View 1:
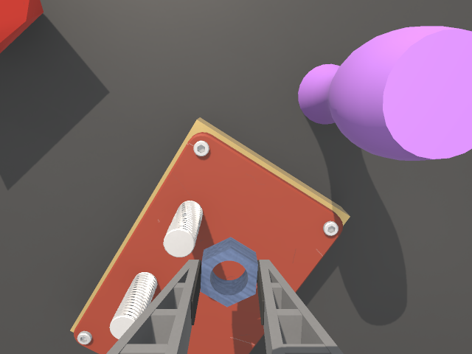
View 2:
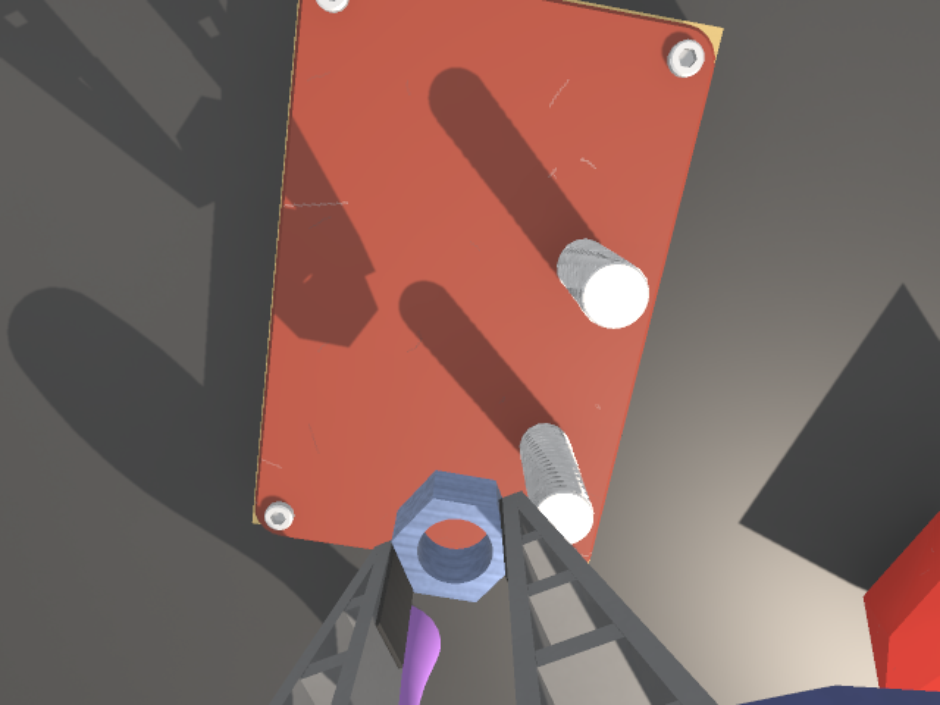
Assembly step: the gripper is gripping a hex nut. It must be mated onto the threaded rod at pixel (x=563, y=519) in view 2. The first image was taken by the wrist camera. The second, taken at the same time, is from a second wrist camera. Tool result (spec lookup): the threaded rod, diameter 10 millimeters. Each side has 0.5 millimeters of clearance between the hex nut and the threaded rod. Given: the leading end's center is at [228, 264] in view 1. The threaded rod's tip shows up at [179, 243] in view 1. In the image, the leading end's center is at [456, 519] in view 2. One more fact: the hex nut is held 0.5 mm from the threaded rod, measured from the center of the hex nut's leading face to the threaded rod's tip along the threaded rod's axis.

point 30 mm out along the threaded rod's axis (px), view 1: [157, 303]
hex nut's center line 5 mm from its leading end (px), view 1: [228, 272]
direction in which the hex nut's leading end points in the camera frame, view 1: [-0.02, -0.21, 0.98]
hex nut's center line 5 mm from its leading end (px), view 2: [455, 537]
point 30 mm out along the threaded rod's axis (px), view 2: [599, 657]
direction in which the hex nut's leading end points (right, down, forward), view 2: [0.00, -0.32, 0.95]
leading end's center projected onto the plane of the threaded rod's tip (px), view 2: [456, 517]
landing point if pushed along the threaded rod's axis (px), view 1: [228, 263]

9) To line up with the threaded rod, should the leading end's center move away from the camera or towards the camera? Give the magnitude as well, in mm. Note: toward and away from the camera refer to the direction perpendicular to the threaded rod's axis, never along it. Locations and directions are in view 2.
2.2 mm away

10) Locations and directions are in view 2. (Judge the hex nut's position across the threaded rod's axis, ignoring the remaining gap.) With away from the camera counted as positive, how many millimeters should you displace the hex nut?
2.2 mm

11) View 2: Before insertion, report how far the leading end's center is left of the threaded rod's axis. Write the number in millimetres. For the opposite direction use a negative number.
16.6

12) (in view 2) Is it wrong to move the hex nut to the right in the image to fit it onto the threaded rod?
No

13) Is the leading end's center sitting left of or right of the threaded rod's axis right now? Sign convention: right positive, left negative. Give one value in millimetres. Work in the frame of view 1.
16.3

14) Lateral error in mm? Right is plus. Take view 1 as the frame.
16.3 mm
